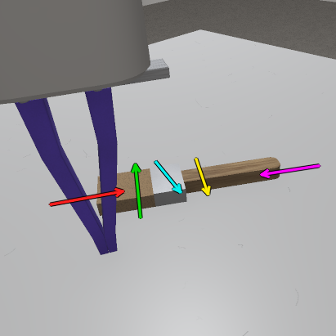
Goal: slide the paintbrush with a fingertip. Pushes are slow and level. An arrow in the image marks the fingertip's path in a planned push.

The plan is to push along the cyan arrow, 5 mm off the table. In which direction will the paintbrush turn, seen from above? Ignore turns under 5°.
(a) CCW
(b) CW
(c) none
a
